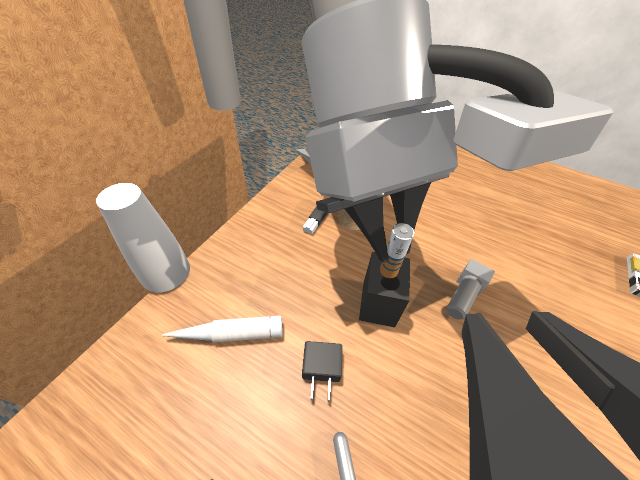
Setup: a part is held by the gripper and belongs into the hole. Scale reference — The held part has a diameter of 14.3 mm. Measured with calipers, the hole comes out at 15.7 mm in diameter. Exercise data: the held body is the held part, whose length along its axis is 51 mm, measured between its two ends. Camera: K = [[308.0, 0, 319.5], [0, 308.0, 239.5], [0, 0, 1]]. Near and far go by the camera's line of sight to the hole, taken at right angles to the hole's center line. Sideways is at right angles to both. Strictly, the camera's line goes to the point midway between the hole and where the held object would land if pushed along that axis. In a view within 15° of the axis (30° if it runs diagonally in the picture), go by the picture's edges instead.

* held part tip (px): [388, 270]
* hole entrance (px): [390, 282]
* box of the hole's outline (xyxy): [380, 274, 399, 290]
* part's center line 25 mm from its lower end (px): [395, 252]
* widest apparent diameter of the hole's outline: 20 px
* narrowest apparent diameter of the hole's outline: 16 px
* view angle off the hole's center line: 35°
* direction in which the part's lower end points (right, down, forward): [-0.02, 0.61, 0.80]
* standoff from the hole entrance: 9.6 mm
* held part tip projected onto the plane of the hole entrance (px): [386, 277]
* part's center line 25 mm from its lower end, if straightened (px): [396, 251]
